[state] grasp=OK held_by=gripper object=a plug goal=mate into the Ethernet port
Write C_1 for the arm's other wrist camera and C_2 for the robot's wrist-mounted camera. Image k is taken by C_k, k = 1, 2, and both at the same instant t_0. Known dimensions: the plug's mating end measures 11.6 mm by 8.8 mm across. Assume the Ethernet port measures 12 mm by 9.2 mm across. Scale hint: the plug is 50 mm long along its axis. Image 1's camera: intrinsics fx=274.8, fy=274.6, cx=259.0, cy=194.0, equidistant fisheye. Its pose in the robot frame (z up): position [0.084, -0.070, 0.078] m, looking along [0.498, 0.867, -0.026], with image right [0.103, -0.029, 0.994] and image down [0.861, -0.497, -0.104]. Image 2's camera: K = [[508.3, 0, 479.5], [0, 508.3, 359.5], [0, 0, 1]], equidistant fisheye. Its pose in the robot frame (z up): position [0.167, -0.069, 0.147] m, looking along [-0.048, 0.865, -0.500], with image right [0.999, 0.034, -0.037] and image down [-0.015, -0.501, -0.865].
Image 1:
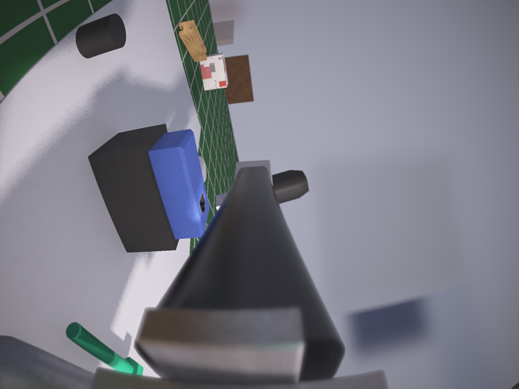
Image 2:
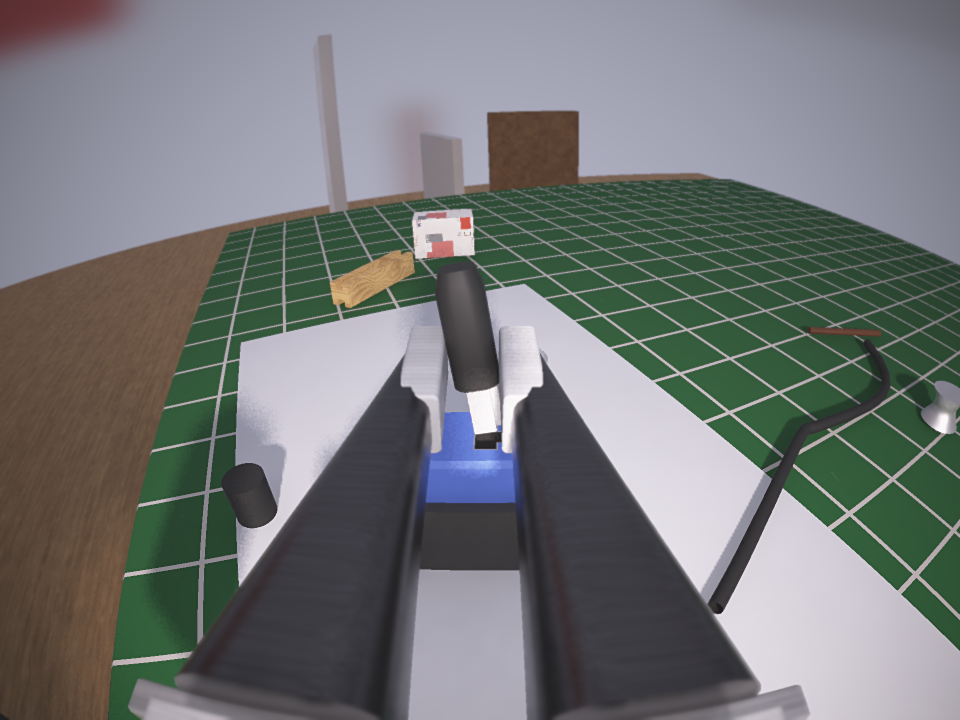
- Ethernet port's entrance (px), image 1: (202, 202)
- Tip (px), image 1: (217, 206)
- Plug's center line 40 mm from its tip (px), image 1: (288, 185)
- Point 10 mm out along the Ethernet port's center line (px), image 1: (219, 200)
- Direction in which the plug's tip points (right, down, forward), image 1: [-0.96, 0.28, 0.00]
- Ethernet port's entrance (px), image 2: (486, 437)
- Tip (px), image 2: (486, 423)
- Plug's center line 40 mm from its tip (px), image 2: (462, 300)
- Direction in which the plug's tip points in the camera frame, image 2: [0.17, 0.91, 0.39]
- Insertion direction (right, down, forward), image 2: [0.04, 0.87, 0.50]
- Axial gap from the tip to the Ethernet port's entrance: 0.9 cm
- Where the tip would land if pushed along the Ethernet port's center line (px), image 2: (486, 446)
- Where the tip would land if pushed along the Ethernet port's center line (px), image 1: (201, 207)
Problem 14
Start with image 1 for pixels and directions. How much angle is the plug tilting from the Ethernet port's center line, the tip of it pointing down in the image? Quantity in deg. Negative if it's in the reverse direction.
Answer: 10
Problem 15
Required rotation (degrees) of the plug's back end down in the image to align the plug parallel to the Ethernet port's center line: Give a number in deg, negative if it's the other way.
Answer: 10
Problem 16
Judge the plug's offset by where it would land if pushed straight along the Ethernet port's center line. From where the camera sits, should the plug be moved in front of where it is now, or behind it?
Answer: behind
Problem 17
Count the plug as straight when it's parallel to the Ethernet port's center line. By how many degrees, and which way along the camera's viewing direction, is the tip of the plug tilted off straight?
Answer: 2° toward the camera
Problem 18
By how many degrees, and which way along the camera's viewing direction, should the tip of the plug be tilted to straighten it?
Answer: 2° away from the camera
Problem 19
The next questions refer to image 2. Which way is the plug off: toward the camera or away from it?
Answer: Toward the camera, 5 mm.
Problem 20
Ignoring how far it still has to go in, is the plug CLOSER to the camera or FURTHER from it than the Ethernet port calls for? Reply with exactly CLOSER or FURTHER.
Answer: CLOSER
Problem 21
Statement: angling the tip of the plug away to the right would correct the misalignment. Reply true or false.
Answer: false
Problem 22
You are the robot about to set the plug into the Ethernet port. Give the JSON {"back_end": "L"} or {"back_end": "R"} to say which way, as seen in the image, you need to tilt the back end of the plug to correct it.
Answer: {"back_end": "R"}
